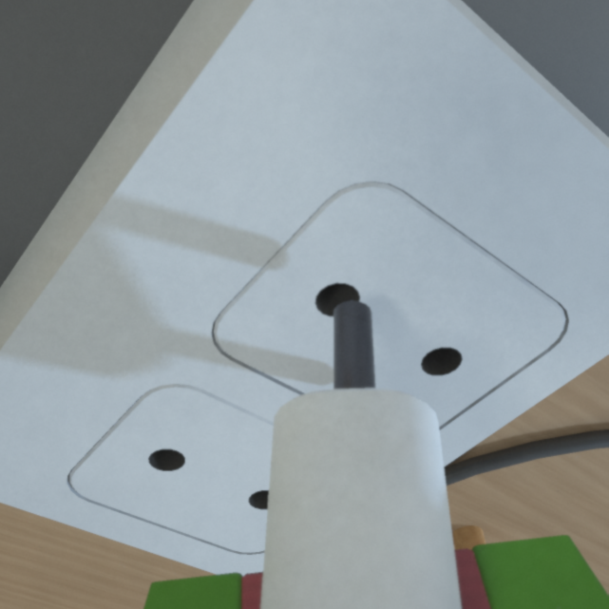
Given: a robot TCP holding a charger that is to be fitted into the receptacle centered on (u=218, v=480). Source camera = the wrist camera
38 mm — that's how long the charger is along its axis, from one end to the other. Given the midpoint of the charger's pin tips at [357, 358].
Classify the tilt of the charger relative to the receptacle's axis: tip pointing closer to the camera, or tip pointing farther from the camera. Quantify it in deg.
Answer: closer, 8 degrees
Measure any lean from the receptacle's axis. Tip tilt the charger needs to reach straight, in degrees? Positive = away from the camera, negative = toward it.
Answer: +8°
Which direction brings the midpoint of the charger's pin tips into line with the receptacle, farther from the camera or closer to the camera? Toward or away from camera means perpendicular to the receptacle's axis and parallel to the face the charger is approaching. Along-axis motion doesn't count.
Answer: farther
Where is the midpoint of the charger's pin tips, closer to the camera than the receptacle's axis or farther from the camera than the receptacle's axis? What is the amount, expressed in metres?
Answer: closer, 0.0295 m
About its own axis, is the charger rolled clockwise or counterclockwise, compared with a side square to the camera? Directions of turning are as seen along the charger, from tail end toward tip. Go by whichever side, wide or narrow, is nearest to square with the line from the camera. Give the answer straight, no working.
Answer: counterclockwise
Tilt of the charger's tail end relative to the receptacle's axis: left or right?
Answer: left
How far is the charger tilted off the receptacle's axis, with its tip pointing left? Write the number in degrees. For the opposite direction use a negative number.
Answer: -7
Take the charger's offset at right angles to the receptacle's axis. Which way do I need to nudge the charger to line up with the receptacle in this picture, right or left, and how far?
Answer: Left, 20.8 mm
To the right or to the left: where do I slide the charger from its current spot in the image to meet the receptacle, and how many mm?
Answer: To the left, 20.8 mm
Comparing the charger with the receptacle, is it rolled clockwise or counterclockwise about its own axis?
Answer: clockwise
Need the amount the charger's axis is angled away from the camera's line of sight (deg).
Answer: 54 degrees
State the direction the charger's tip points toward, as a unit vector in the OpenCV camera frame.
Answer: [0.07, -0.72, 0.69]
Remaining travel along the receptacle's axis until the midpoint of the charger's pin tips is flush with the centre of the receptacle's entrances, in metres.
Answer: 0.0041 m
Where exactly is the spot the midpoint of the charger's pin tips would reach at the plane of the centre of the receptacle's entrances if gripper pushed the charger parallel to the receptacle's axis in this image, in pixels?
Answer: [352, 336]
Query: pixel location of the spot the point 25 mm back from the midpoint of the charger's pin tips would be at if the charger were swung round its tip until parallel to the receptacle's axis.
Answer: [397, 545]
